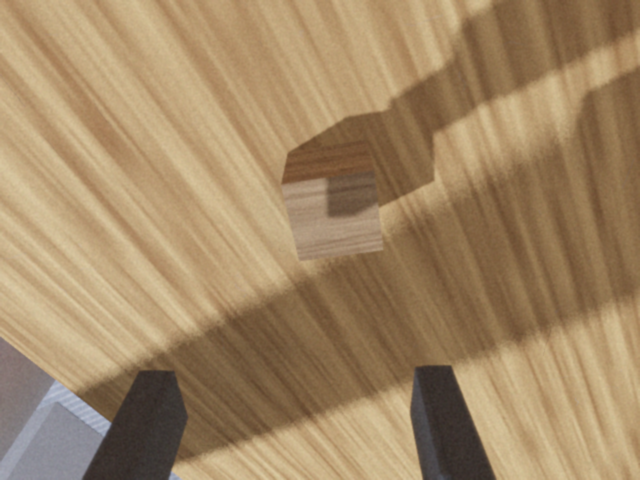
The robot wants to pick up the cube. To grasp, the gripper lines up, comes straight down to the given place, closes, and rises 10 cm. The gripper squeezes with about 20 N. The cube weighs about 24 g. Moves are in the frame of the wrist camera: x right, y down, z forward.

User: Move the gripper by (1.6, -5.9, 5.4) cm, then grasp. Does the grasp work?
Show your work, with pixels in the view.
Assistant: Open fingertips: (265, 197) and (421, 193)
Their height above the table: 2.3 cm
Way in: clear.
The fingers overlap it by 1.1 cm from their tips.
Width at the pads: 3.4 cm
Once gripped, the pads press on it head-on.
Weight: about 24 g
Center of mass: (333, 199), 0.4 cm horizontally from the middle of where it's gripped
The pads can hold that.
Answer: Yes.
